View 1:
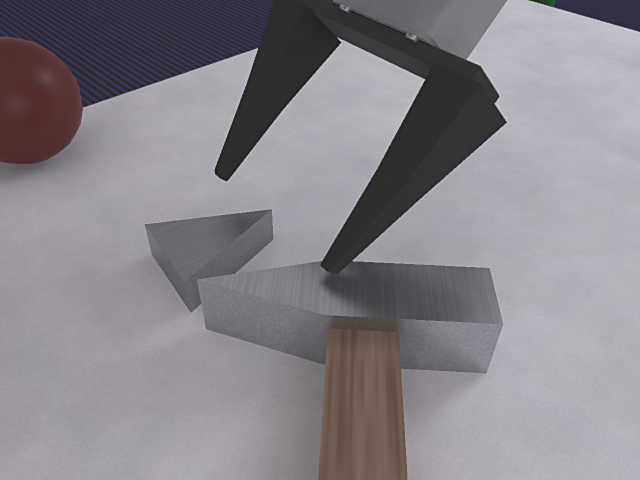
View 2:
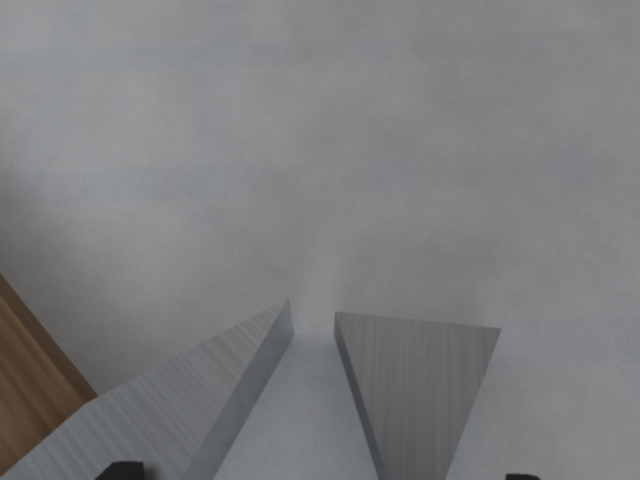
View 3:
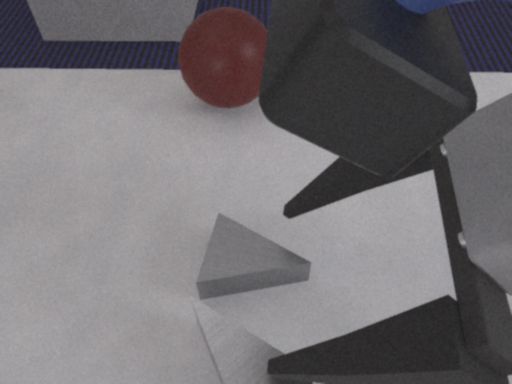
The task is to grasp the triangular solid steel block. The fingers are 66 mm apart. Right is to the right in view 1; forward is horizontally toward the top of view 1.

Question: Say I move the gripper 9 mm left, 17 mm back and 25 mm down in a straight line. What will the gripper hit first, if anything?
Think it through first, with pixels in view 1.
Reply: Path of the gripper's tip: [268, 219] to [245, 297]
Height above the table: 29 mm to 4 mm
After 3 mm, a finger hits the hammer at [323, 275].
Answer: The hammer
